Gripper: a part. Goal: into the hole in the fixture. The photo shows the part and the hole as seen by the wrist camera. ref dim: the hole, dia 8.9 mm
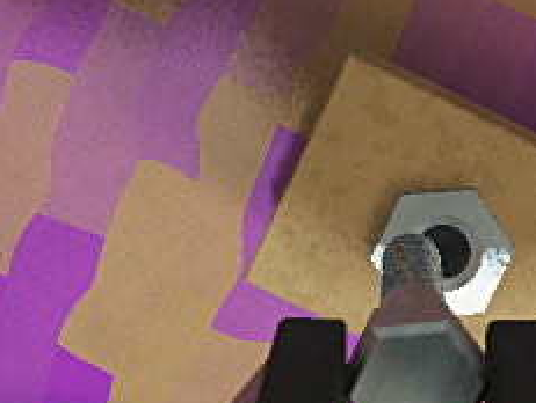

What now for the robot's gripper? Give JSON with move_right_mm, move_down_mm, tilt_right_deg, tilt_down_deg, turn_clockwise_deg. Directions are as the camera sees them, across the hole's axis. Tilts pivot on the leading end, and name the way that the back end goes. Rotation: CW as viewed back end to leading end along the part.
{"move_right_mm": 3.9, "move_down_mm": 3.7, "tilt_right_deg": -3, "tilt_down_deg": -3, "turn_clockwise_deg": 0}
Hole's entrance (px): [442, 254]
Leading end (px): [410, 259]
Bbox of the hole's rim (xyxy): [414, 226, 470, 281]
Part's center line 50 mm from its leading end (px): [416, 375]
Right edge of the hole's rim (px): [470, 254]
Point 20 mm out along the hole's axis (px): [440, 277]
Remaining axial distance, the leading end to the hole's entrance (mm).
Hard to tell when looking along the axis: roughly 16 to 36 mm. A side view would help.
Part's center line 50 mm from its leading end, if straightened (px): [388, 348]
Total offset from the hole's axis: 5.3 mm
